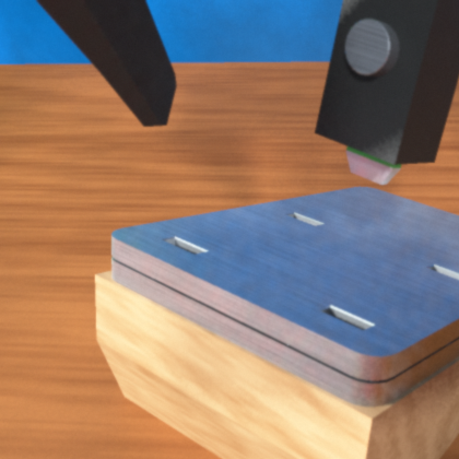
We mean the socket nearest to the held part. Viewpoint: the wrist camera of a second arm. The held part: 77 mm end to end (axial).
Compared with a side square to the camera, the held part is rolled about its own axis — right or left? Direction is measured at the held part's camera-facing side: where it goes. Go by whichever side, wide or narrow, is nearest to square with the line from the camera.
left
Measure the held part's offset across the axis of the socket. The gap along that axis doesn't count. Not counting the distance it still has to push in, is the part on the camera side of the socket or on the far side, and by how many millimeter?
On the far side, 1.4 mm.
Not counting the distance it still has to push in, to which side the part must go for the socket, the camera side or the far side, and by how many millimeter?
To the camera side, 1.4 mm.
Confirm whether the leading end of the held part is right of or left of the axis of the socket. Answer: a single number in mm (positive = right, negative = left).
0.6
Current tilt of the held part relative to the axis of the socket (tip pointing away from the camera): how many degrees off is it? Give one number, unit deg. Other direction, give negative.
-1
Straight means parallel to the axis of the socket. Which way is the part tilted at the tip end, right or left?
Left
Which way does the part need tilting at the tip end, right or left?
Right
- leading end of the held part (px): [368, 178]
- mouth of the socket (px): [346, 317]
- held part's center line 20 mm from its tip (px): [395, 73]
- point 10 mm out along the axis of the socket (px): [352, 272]
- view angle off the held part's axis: 78 degrees
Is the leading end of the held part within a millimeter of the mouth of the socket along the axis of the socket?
no
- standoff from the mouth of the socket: 29.4 mm
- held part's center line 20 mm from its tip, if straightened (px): [383, 70]
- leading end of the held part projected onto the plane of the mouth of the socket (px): [349, 314]
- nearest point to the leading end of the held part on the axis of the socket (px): [365, 179]
